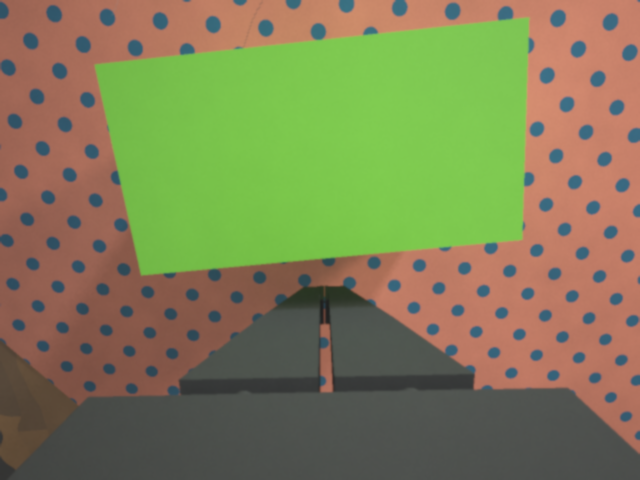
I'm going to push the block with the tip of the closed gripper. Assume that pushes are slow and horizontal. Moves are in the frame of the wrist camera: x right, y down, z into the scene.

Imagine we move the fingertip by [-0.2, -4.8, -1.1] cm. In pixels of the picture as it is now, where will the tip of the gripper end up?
[319, 181]

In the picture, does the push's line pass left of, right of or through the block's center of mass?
Through it

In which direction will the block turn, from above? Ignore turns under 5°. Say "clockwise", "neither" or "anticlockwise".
neither

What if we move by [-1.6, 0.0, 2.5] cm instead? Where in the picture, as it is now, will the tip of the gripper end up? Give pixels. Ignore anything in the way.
[292, 289]

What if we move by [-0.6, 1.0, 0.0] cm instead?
[311, 320]

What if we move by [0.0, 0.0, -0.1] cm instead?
[324, 297]
